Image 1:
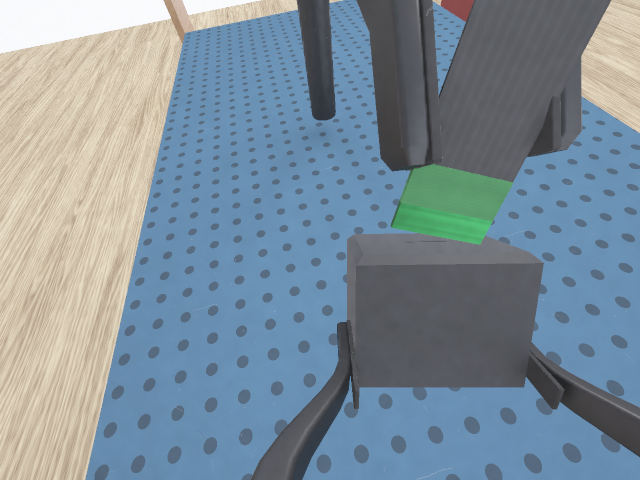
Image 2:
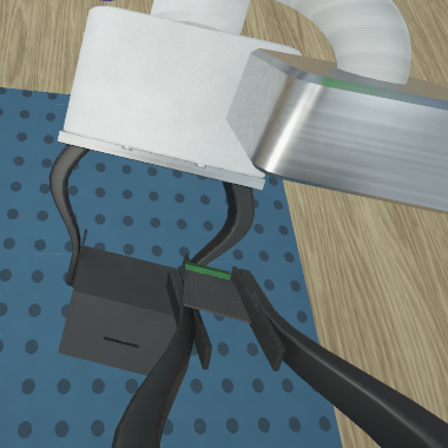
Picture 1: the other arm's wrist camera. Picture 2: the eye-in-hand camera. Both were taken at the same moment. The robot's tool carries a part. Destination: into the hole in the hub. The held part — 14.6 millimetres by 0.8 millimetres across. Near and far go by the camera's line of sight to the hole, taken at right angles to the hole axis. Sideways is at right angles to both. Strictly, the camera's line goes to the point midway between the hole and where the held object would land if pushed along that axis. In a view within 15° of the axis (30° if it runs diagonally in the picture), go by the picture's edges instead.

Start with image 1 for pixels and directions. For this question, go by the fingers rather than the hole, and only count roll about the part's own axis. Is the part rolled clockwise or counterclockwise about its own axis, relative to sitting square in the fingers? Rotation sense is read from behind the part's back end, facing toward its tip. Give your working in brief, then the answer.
Across its tip, its midline runs from (390, 226) to (478, 243)
Square in the fingers, that would run from (393, 230) to (473, 239)
So it's rolled about 9° clockwise
Final answer: clockwise
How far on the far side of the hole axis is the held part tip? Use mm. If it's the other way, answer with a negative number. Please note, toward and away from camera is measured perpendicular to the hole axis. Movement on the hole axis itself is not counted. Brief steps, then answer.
Image 1: tip at (435, 235), hole at (428, 241)
Image 2: tip at (206, 267), hole at (121, 342)
Let g be the gap along the axis, d the offset away from image 1's camera, and s the offset to the right in image 1
s ≈ 1.4 mm
In image 1 it looks 1.0 mm out along the axis: 0.98 g + 0.22 d = 1.0
In image 2 it looks 28.8 mm across the axis (right is positive): -0.55 d - 0.83 s = 28.8
Solving: g = 13.2 mm, d = -54.5 mm
Final answer: -54.5
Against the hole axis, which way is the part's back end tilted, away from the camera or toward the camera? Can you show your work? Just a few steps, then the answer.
If it were straight, the part would be seen about 79° from end-on
It's seen about 72° from end-on
Its back end leans 79 - 72 = 7° toward the camera, so its tip points away from the camera
Final answer: toward
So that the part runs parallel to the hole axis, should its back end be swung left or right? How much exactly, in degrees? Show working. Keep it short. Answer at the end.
Tip at (435, 235)
20 mm back along its center line: (501, 90)
If it were straight, that would be at (445, 92)
The difference has a component of 54.5 px right
At about 8.8 px/mm, that's 54.5 / 8.8 = 6.2 mm
Its back end leans asin(6.2 / 20) = 18° that way, so its tip points left
Final answer: 18° left
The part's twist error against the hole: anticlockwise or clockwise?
The twist error is anticlockwise.
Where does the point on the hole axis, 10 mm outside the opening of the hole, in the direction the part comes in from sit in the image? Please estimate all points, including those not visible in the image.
(430, 211)
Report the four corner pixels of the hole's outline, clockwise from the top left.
(404, 241), (450, 240), (452, 241), (406, 242)
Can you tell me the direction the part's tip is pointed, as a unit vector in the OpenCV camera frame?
[-0.22, 0.87, 0.44]
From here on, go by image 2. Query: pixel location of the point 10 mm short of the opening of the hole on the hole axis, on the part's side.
(121, 361)
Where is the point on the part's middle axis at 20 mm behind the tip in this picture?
(210, 285)
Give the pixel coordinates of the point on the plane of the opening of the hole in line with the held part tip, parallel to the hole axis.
(198, 248)
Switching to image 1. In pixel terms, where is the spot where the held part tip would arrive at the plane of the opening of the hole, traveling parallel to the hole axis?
(430, 314)
